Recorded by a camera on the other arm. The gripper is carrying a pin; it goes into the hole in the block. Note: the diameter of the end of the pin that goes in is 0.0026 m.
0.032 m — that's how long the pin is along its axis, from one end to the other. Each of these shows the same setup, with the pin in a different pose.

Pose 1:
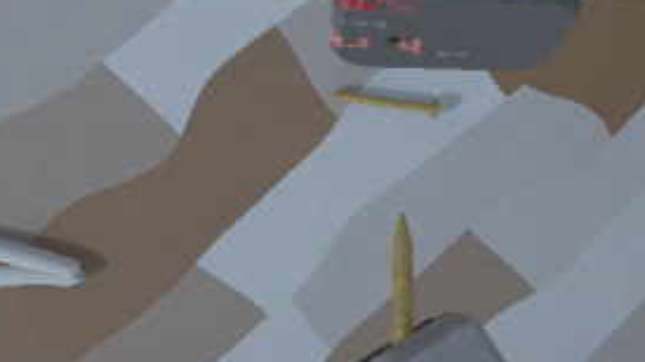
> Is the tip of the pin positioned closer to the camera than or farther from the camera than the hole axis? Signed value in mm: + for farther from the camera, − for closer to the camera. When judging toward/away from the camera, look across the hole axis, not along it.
0

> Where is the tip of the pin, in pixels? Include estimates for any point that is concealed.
(402, 211)

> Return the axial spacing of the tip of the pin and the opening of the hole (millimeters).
23 mm

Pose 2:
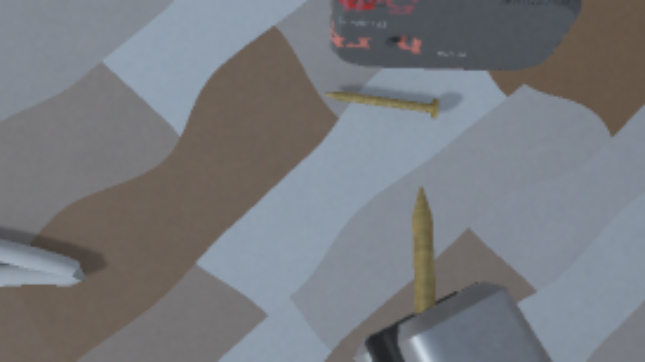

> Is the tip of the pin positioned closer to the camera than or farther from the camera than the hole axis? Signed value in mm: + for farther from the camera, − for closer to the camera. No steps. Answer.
1

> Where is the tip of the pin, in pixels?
(421, 186)

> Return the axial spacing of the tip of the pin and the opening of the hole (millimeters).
19 mm

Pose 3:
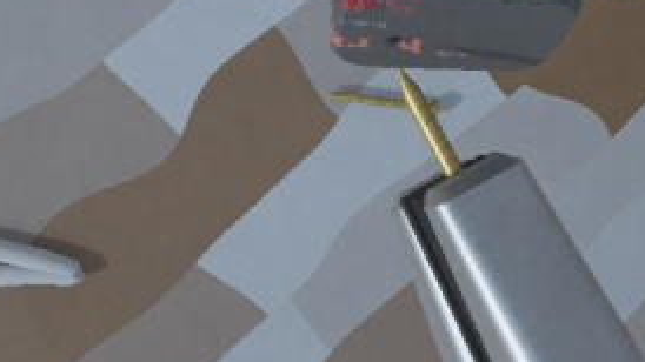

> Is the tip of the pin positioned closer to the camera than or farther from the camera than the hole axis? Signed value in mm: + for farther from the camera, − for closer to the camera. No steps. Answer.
-1

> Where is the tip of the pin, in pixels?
(397, 66)

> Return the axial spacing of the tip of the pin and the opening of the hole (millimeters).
4 mm

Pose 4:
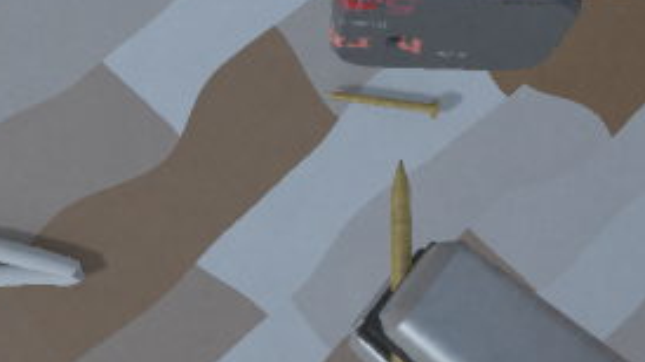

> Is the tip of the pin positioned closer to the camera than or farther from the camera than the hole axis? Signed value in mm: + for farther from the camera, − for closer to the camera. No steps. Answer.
0

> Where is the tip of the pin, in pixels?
(400, 160)

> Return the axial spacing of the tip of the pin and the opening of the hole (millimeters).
16 mm

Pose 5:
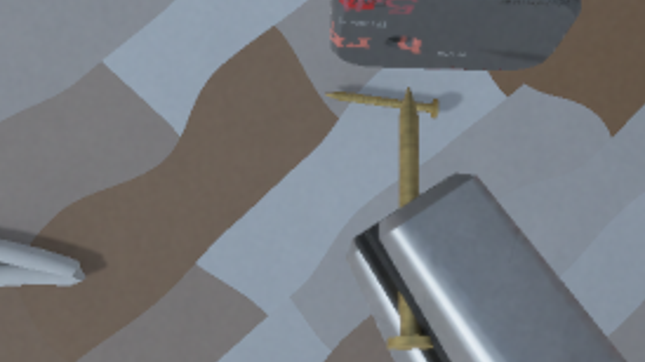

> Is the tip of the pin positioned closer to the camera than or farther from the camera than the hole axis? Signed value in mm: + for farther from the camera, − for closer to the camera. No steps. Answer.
-1

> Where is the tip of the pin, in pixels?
(408, 87)

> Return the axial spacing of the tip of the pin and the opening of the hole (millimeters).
7 mm

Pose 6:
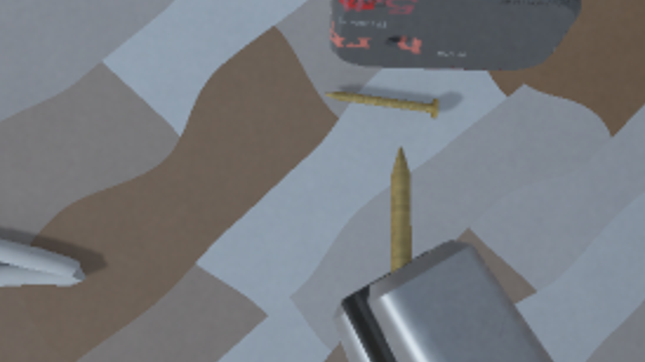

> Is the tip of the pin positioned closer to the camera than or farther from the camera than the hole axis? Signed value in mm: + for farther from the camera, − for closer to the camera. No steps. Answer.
0

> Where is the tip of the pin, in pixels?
(400, 146)

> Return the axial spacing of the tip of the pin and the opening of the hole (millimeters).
14 mm
